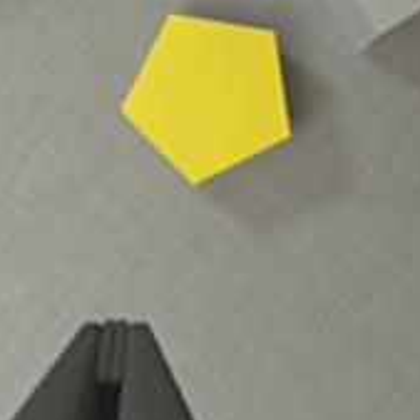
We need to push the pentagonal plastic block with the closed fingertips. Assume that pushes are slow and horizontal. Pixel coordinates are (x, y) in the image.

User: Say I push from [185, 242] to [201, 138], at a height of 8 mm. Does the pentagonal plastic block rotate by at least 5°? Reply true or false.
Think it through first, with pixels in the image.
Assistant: In the image, it goes mostly up.
The center of mass is at [209, 98].
The push's line passes through the center of mass.
Pushing up, through the center of mass, slides it with almost no turn.
Answer: false
